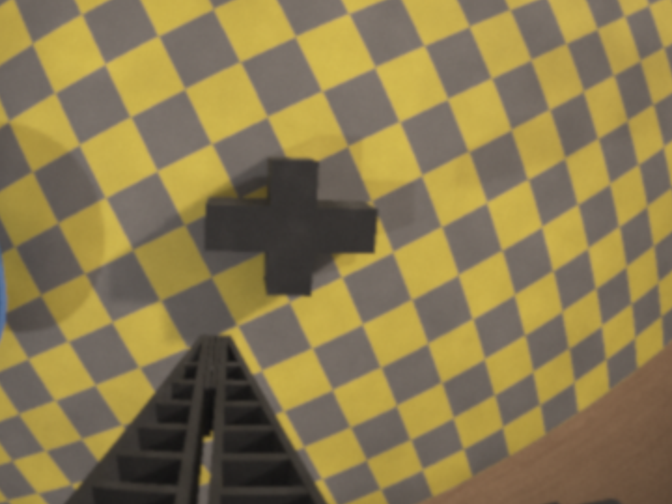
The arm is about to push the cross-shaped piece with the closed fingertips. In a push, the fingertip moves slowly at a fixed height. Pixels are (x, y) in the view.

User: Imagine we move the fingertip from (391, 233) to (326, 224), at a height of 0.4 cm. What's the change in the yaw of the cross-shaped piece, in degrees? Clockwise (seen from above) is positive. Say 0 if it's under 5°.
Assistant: 0
